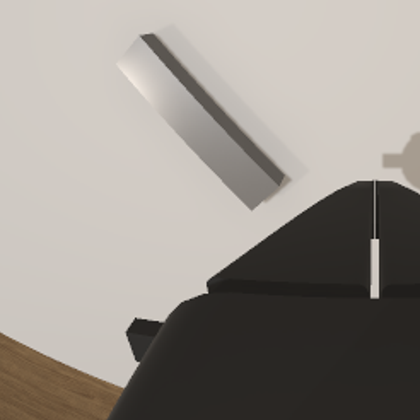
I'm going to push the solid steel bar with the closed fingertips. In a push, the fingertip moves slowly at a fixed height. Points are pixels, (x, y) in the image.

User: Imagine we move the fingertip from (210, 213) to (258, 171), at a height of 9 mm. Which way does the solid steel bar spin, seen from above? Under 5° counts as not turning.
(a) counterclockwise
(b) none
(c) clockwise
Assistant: a
